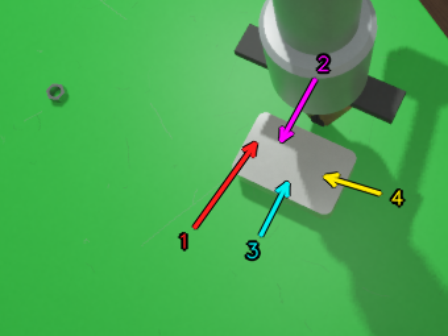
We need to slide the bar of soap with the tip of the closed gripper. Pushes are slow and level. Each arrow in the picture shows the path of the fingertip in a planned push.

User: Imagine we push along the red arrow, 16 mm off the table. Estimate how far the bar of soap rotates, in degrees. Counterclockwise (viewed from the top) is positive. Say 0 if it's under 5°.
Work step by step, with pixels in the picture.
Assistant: The push goes from (195, 226) to (254, 144).
In the picture, it goes mostly up.
The center of mass is at (295, 166).
The push's line passes left of the center of mass.
Pushing up, left of the center of mass, turns it clockwise.
Answer: -30
